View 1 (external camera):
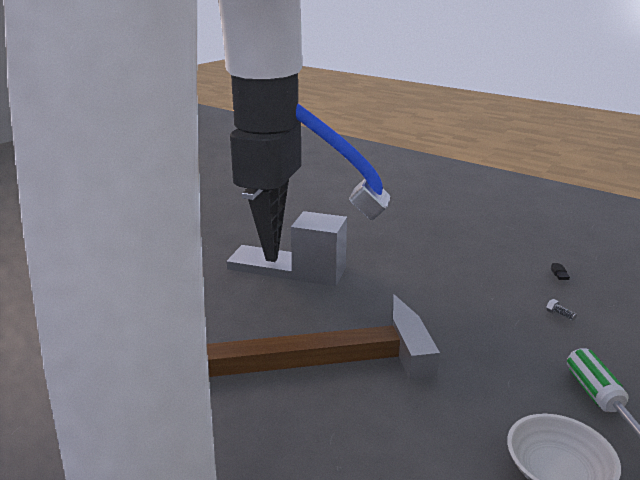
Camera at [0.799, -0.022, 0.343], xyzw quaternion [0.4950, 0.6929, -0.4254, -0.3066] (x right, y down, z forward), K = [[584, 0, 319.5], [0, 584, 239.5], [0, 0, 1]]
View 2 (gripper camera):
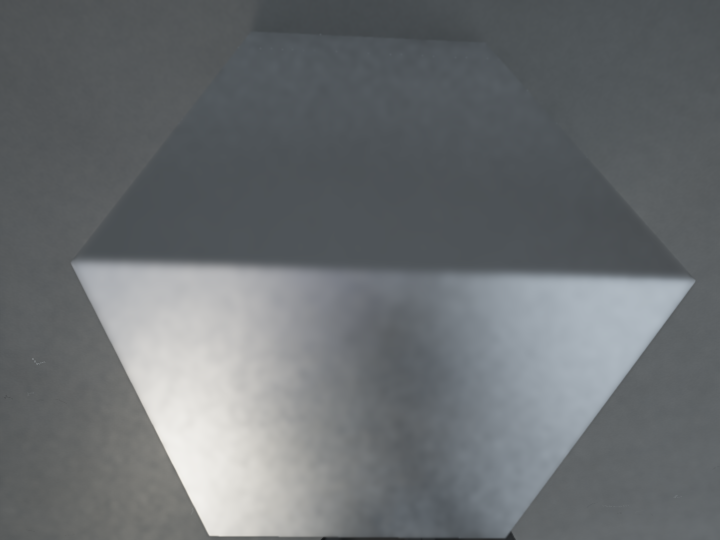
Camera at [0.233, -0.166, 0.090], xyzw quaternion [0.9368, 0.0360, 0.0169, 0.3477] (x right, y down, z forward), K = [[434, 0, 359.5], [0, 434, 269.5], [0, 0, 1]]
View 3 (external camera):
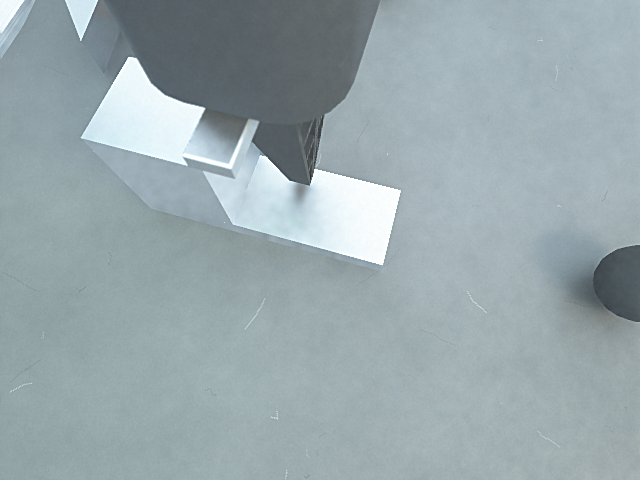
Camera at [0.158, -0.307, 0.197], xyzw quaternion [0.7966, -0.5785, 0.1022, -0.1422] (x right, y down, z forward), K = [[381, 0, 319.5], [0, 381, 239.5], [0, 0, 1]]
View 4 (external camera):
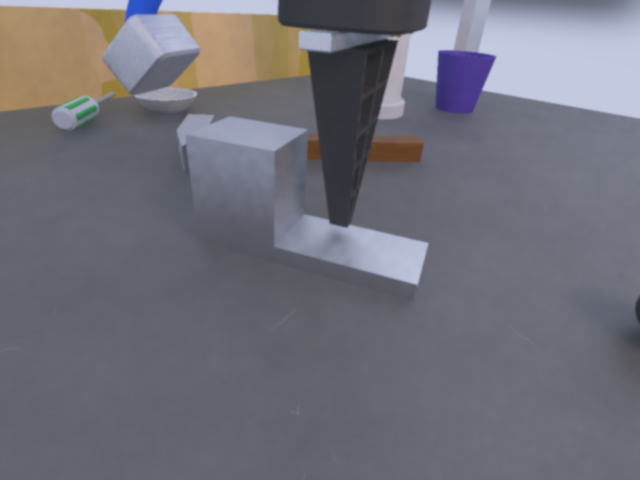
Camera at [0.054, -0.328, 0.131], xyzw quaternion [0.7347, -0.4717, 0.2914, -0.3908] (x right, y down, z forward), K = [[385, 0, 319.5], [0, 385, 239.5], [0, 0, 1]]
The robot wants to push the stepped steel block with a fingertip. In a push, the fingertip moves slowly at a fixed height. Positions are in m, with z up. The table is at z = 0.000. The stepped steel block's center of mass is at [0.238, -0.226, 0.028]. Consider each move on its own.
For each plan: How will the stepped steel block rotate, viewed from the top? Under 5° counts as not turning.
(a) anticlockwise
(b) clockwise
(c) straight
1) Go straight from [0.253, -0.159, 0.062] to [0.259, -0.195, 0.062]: b
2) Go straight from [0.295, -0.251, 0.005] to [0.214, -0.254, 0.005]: b
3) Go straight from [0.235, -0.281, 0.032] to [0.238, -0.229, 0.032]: c
